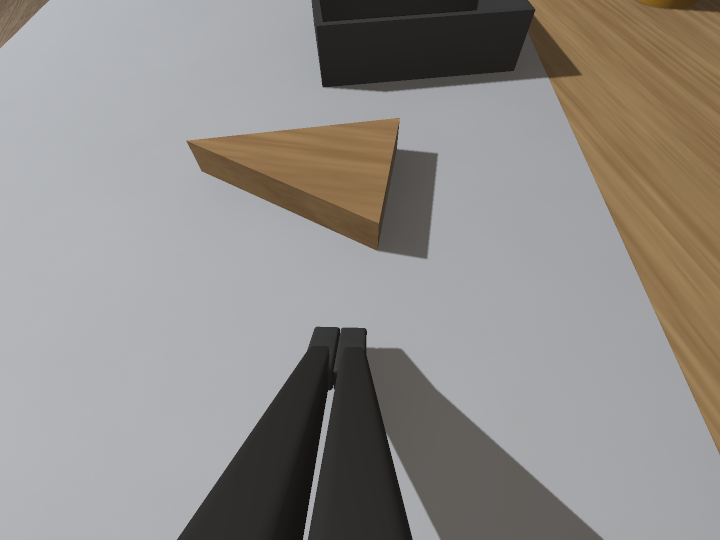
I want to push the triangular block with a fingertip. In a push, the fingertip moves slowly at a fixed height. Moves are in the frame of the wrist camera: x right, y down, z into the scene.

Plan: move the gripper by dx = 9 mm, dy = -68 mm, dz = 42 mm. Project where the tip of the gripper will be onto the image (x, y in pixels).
(363, 179)

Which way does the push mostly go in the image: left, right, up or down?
up

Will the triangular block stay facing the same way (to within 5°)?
No
